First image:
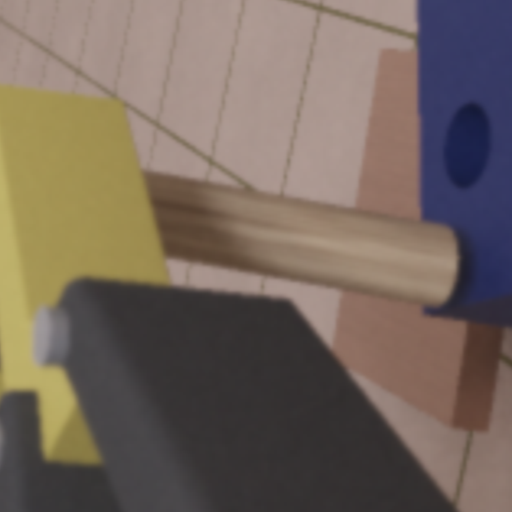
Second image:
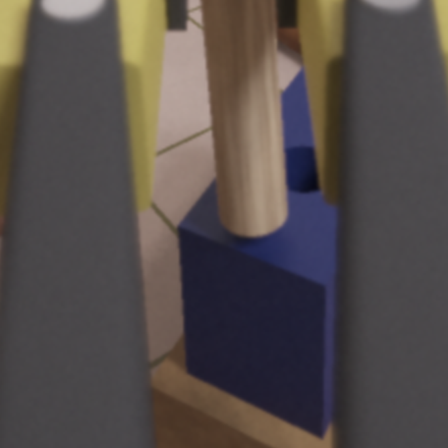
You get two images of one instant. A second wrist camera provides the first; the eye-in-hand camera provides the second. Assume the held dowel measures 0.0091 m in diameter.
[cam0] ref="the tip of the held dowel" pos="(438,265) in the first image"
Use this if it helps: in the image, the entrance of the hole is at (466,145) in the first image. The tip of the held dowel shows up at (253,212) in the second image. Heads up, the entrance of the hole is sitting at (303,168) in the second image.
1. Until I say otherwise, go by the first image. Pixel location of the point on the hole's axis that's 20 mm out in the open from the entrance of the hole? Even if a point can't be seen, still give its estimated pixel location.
(303,118)

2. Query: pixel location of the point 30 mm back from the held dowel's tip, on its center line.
(175,217)

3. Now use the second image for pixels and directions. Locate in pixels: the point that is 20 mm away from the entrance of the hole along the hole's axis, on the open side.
(304,54)

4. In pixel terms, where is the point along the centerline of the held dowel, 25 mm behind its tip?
(240,46)

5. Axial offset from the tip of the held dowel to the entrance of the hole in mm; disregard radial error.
3.4 mm

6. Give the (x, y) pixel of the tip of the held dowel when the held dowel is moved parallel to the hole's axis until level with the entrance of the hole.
(253,231)

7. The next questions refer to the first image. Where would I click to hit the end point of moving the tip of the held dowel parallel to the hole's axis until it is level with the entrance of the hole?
(466,270)

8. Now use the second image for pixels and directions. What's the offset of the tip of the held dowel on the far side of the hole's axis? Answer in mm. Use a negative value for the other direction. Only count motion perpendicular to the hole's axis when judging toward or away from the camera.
-12.3

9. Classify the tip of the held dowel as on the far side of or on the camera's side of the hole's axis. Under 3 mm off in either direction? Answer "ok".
camera's side

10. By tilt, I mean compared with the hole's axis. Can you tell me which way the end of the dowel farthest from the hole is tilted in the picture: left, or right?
Left

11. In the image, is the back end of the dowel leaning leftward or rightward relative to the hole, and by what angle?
Leftward, 3°

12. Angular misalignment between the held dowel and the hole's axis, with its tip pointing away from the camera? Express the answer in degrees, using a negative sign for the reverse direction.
-5

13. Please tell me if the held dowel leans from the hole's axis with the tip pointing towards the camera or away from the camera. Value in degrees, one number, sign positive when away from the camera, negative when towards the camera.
-5

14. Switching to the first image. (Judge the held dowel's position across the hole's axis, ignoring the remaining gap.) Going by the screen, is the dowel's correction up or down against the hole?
The correction is up on the screen.

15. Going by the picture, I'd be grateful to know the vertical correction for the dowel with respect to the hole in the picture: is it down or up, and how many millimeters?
Up, 13.8 mm
